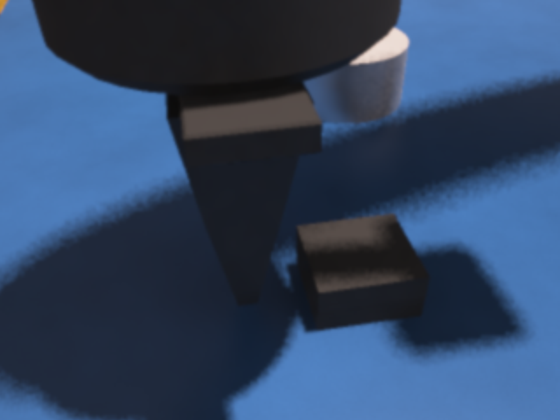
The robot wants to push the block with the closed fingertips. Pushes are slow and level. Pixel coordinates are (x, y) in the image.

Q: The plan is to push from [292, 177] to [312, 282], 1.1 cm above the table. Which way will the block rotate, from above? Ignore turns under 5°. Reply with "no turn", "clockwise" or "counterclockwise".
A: counterclockwise
